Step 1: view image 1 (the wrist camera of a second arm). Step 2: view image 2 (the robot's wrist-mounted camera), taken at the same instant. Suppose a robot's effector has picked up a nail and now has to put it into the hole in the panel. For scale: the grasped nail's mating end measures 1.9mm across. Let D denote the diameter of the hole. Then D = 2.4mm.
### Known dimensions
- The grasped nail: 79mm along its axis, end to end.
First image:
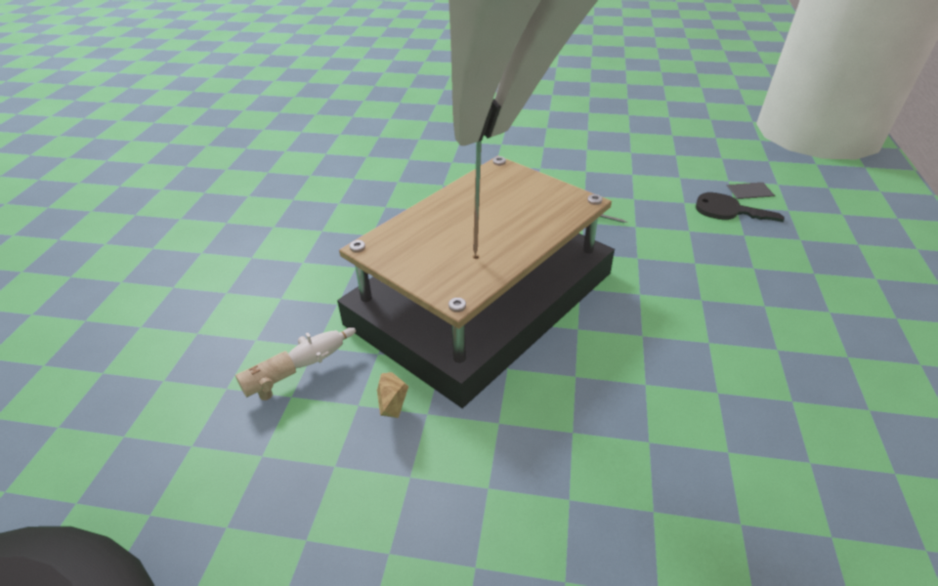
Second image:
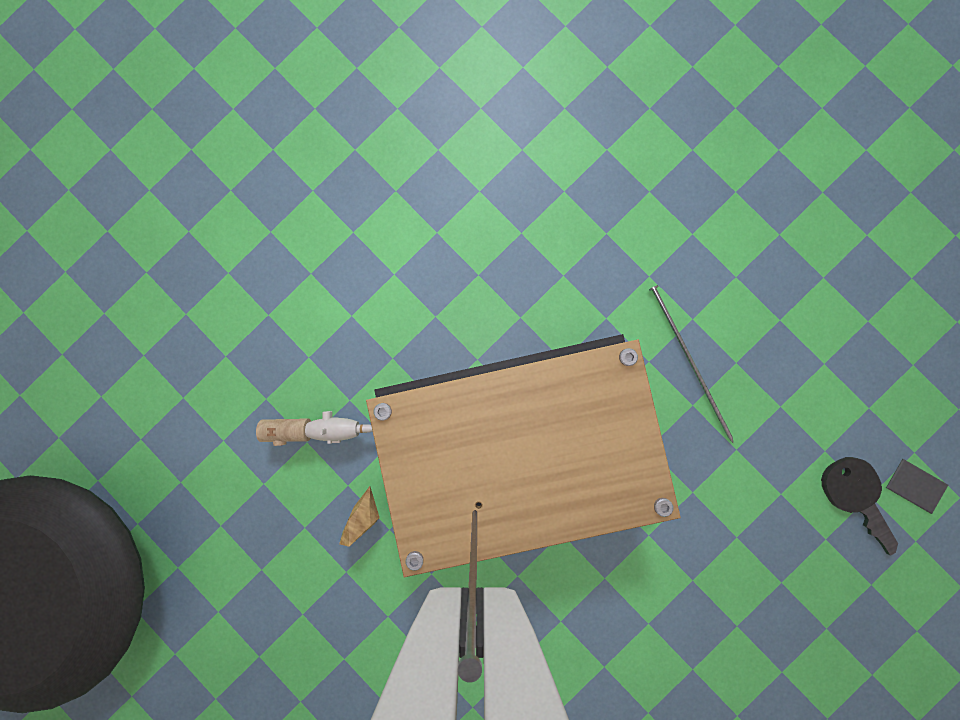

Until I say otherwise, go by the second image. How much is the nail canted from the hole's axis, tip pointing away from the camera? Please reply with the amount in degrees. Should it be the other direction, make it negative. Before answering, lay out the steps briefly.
If it were straight, the nail would be seen about 18° from end-on
It's seen about 20° from end-on
Its rear end leans 20 - 18 = 2° away from the camera, so its tip points towards the camera
Answer: -2
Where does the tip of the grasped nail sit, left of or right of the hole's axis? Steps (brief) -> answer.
Tip at x=475, y=510, hole at x=478, y=505
Gap along the axis ≈ 1.7 mm
Pushed straight in, it lands at x=475, y=508
Its miss has a component of 3.1 px left
Scale that way ≈ 2.77 px/mm
Offset = 3.1 / 2.77 = 1.1 mm
Answer: left
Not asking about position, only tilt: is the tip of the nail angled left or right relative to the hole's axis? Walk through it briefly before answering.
Tip at x=475, y=510
50 mm back along its center line: x=472, y=583
If it were straight, that would be at x=467, y=576
The difference has a component of 5.6 px right
At about 4.16 px/mm, that's 5.6 / 4.16 = 1.3 mm
Its rear end leans asin(1.3 / 50) = 1° that way, so its tip points left
Answer: left
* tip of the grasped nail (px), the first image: x=475, y=255
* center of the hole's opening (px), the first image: x=476, y=256
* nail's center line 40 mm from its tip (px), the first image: x=478, y=166
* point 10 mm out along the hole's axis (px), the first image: x=476, y=236
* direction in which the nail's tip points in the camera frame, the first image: [-0.02, 0.75, 0.66]
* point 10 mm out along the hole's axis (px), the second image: x=477, y=515
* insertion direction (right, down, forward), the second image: [0.02, 0.03, 1.00]
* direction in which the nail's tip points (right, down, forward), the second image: [0.00, 0.00, 1.00]
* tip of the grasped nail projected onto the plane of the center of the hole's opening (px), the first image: x=475, y=259
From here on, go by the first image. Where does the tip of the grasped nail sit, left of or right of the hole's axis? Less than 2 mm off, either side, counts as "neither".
neither
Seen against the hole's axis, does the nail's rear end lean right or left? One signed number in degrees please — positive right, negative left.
2
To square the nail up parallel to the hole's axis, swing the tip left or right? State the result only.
right
